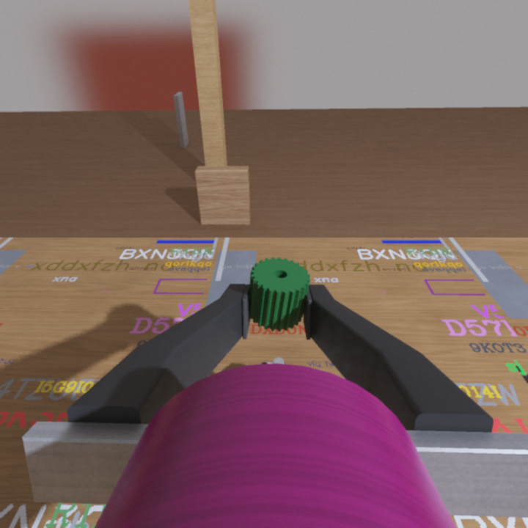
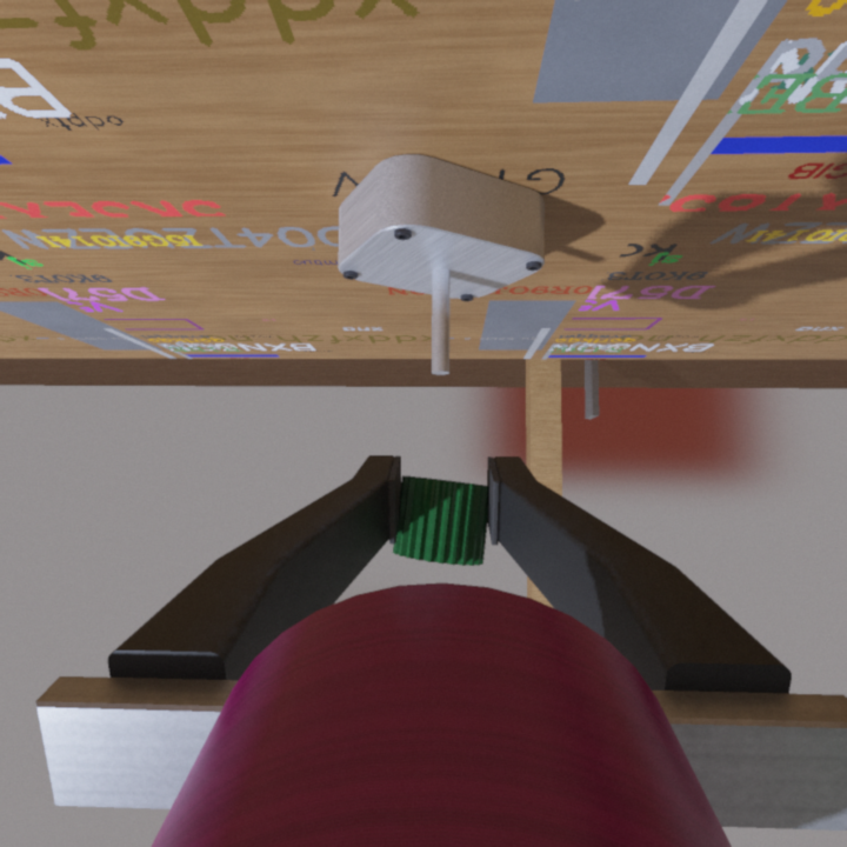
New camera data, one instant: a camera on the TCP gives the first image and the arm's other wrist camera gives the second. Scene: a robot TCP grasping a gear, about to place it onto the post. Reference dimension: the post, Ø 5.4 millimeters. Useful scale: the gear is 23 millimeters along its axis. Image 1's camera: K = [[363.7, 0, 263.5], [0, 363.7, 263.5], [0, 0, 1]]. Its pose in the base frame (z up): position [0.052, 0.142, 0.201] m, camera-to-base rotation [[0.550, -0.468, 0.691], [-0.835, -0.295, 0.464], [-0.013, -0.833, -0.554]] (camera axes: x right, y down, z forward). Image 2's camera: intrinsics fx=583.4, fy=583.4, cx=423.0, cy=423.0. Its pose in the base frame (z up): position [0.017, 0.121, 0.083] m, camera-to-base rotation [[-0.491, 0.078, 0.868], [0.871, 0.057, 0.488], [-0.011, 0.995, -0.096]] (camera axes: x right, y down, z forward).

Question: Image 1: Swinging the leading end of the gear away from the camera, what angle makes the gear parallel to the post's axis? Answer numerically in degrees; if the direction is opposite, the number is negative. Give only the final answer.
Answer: -1

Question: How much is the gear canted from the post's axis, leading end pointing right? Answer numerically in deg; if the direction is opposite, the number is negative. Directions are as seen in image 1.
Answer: -6

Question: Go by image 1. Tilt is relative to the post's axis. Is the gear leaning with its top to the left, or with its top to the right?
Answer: Top to the right

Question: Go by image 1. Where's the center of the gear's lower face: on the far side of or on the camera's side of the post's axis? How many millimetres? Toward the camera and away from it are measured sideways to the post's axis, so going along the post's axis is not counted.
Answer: 3 mm to the far side

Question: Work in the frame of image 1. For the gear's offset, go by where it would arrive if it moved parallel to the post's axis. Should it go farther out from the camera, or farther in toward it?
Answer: Farther in toward the camera, 3 mm.
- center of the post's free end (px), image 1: (278, 361)
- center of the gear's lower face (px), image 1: (274, 311)
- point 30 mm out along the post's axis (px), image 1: (279, 319)
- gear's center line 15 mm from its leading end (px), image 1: (278, 287)
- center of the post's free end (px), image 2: (440, 372)
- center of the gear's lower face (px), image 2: (446, 481)
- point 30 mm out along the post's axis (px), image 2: (439, 472)
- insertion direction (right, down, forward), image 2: [0.01, -1.00, 0.10]
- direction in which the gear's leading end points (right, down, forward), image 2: [0.12, -0.99, 0.11]
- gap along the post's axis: 32 mm
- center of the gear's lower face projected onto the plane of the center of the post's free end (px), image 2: (447, 374)
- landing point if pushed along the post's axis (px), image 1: (274, 357)
